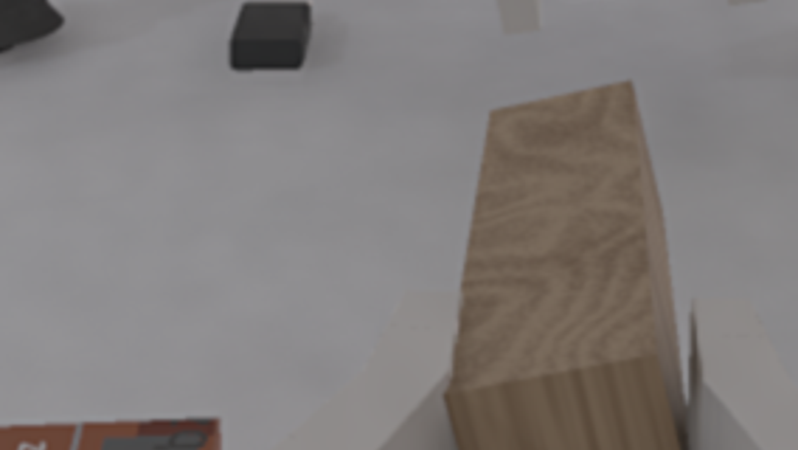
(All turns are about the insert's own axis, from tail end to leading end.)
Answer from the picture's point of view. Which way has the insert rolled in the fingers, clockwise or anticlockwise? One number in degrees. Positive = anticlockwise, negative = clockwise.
14
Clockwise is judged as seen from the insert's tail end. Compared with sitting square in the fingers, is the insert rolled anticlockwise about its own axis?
Yes
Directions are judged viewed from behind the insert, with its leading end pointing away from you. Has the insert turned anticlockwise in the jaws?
Yes
